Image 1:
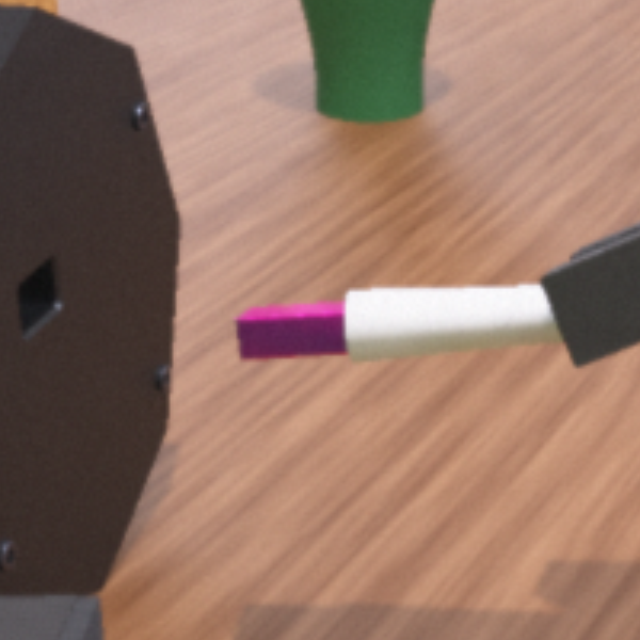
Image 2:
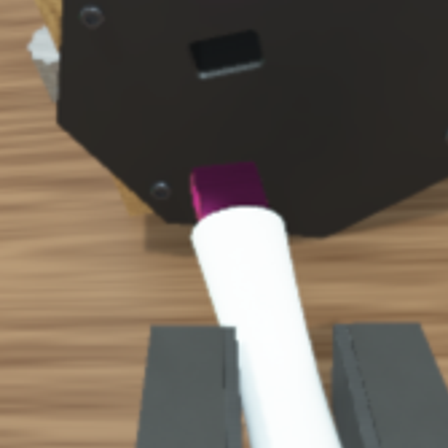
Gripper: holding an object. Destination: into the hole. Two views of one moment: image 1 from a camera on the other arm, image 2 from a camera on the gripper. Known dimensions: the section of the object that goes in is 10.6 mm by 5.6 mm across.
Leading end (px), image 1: [244, 333]
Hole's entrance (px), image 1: [40, 297]
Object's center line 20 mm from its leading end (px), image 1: [394, 324]
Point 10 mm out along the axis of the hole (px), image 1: [109, 303]
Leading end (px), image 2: [223, 177]
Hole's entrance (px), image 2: [226, 54]
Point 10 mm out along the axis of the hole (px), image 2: [227, 90]
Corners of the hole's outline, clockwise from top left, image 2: [188, 45], [255, 31], [263, 63], [198, 76]
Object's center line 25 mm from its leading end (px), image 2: [250, 277]
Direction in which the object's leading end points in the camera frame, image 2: [-0.16, -0.67, 0.72]
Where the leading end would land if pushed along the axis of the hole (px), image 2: [221, 64]
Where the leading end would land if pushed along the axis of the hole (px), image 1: [37, 314]
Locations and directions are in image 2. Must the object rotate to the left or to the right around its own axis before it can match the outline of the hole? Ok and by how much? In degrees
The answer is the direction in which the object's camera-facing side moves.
14° left
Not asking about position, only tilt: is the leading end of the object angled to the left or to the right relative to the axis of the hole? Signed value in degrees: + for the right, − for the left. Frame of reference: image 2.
-9
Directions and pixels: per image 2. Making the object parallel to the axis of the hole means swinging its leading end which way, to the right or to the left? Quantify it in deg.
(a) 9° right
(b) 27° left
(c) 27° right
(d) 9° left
a
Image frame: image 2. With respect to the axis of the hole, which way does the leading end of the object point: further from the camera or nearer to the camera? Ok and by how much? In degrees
7° further
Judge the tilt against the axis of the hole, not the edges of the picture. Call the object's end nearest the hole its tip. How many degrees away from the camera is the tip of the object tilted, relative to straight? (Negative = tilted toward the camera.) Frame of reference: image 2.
7°
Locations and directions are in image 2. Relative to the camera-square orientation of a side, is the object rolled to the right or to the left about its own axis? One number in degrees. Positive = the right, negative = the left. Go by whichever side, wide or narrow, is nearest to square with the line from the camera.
11
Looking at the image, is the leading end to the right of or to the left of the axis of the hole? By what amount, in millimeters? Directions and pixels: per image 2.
0.9 mm left
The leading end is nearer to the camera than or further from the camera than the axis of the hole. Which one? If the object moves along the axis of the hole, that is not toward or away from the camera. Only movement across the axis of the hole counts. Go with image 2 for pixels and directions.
Further
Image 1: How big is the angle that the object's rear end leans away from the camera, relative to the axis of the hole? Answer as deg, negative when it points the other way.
7
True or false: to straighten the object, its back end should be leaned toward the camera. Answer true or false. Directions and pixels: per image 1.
true
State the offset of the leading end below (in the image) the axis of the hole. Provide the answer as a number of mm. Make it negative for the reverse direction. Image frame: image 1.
2.3
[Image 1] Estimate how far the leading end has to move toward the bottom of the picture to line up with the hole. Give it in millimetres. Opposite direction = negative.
-2.3
